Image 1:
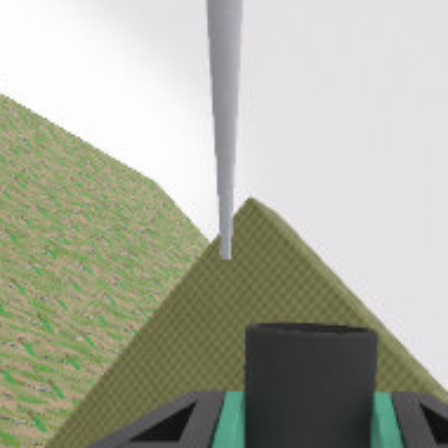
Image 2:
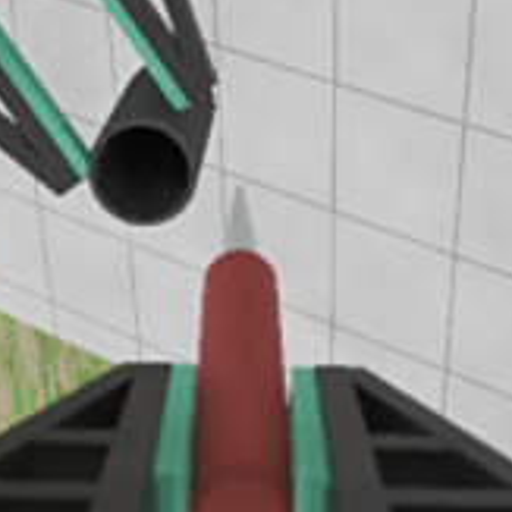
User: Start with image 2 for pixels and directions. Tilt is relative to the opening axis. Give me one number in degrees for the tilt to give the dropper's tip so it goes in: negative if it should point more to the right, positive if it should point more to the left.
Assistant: -2.3°
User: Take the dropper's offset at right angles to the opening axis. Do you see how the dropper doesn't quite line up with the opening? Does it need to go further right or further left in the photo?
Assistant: It needs to go further left.
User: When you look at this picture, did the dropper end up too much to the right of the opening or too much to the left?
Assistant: right
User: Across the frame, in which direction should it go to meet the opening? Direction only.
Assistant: left
